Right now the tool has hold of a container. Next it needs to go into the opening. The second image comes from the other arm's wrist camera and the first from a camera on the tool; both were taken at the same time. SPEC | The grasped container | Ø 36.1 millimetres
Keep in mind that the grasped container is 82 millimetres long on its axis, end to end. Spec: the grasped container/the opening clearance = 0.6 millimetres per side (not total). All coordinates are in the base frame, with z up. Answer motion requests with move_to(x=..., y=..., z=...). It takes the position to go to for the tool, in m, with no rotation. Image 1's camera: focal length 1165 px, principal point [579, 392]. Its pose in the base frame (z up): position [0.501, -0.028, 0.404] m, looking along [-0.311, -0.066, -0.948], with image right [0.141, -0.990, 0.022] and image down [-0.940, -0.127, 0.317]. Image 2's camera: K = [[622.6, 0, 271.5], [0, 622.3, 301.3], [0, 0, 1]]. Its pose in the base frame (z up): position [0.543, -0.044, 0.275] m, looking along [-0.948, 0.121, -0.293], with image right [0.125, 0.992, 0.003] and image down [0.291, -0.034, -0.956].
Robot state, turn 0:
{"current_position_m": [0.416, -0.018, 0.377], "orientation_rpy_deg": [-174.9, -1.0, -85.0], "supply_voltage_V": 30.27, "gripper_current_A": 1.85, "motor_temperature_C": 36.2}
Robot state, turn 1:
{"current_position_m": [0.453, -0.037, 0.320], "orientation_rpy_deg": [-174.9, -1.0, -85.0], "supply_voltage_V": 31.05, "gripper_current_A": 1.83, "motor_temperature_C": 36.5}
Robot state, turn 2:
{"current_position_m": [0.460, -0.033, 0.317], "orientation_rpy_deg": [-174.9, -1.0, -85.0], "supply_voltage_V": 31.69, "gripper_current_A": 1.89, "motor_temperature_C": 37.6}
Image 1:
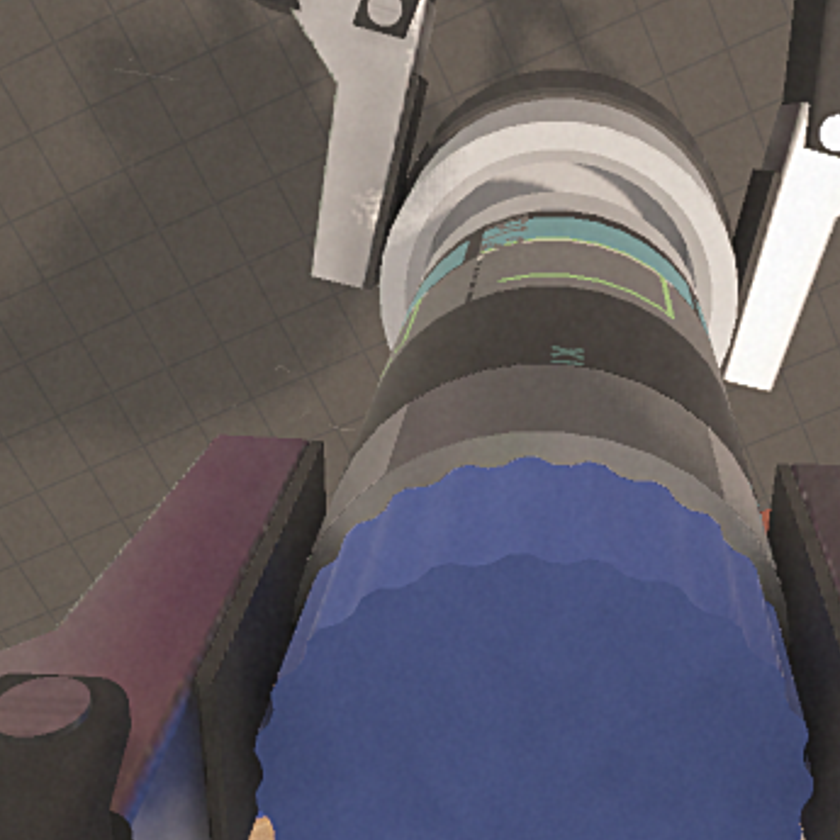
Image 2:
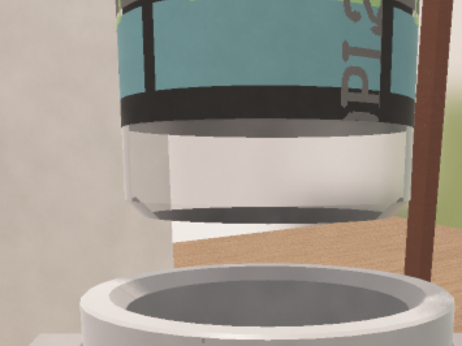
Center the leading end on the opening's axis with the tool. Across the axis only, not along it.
move_to(x=0.460, y=-0.033, z=0.317)
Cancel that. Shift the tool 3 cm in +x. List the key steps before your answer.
Now at [0.460, -0.033, 0.317]
Move by [0.030, 0.000, 0.000]
x: 0.460 + 0.030 = 0.490
y: -0.033 + 0.000 = -0.033
z: 0.317 + 0.000 = 0.317
Answer: move_to(x=0.490, y=-0.033, z=0.317)
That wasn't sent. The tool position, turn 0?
[0.416, -0.018, 0.377]
